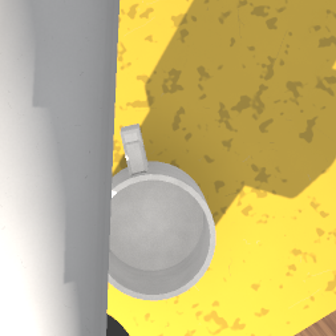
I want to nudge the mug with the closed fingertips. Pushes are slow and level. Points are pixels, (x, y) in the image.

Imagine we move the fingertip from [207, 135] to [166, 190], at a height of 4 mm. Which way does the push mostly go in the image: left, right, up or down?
down

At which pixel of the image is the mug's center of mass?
[150, 216]

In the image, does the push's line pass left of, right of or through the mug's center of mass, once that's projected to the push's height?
Through it

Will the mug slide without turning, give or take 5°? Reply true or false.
true
